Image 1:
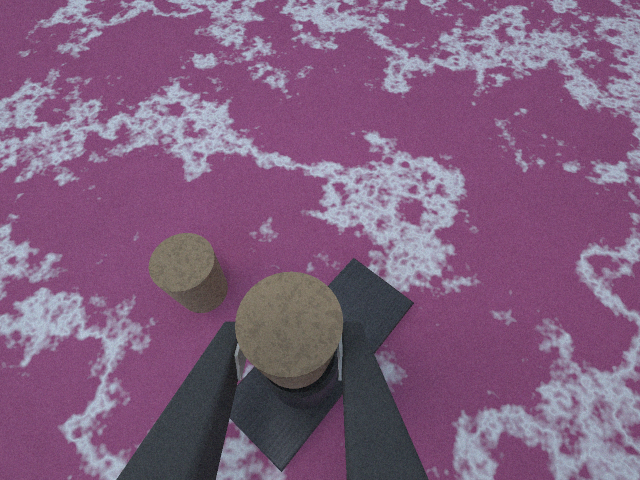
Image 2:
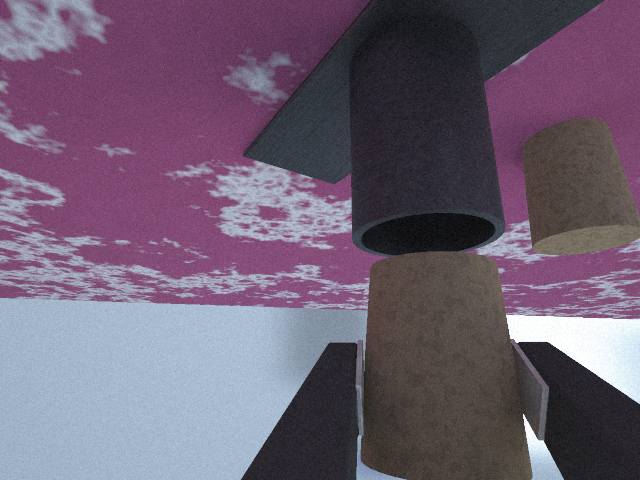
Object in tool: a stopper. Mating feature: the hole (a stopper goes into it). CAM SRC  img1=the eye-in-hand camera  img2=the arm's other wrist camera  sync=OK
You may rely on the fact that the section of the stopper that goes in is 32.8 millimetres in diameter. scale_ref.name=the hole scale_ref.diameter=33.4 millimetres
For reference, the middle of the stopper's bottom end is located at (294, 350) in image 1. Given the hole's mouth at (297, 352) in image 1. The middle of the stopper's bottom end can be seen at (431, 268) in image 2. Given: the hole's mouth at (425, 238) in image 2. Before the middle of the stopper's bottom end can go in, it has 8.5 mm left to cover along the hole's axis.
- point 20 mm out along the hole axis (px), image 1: (294, 341)
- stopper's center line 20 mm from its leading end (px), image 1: (292, 339)
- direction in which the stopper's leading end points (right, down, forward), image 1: [-0.02, 0.46, 0.89]
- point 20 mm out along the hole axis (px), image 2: (431, 315)
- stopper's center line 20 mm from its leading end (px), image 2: (435, 351)
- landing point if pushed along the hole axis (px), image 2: (428, 236)
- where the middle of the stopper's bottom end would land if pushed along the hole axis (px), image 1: (296, 355)
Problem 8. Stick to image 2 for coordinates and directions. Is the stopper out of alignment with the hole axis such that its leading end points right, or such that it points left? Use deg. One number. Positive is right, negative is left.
2
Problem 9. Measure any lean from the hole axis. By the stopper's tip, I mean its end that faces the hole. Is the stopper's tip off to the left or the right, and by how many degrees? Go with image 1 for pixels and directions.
The left, 2°
